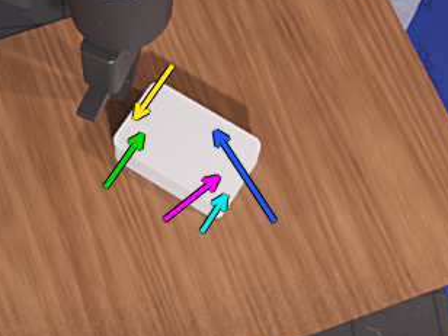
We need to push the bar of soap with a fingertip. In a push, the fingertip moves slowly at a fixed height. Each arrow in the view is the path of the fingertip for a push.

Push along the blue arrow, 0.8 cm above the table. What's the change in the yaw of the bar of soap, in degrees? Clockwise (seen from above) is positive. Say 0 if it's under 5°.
-23
